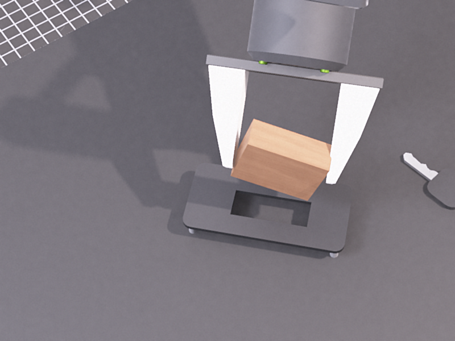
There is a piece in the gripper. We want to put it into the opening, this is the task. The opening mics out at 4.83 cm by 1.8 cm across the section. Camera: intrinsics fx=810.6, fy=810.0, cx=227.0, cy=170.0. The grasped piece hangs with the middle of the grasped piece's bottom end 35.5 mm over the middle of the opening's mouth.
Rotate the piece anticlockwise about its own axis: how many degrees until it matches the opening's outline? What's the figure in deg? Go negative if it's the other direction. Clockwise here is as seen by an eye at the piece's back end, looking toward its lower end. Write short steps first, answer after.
Across its lower end, its midline runs from (234, 164) to (308, 188)
Matched to the opening, that would run from (234, 164) to (308, 188)
So it's rolled about 0°
Answer: 0

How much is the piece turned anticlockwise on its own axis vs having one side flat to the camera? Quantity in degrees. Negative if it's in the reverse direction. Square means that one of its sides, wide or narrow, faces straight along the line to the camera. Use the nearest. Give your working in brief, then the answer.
Across its lower end, its midline runs from (234, 164) to (308, 188)
Square to the camera, that would run from (238, 155) to (305, 197)
So it's rolled about 17° anticlockwise
Answer: 17

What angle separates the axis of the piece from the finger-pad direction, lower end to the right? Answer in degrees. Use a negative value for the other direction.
-17

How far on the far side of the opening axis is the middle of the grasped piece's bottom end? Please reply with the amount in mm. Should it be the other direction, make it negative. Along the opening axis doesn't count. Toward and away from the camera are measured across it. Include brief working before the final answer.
Lower end at (271, 176), opening at (270, 208)
Gap along the axis ≈ 35.5 mm
Pushed straight in, it lands at (271, 206)
Its miss has a component of 1.5 px further from the camera
Scale that way ≈ 1.39 px/mm
Offset = 1.5 / 1.39 = 1.1 mm
Answer: 1.1

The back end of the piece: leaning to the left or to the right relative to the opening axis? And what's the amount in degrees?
17° right

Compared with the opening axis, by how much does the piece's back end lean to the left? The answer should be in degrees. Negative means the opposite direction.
-17

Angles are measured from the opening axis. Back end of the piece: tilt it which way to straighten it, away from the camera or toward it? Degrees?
Away from the camera, 2°

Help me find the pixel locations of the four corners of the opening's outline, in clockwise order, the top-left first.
(236, 190), (311, 202), (306, 227), (230, 214)

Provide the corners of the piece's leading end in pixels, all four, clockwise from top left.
(237, 153), (310, 177), (306, 200), (231, 175)

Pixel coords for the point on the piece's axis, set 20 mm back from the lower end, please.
(282, 160)

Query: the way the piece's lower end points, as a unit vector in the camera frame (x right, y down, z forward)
[-0.25, 0.48, 0.84]
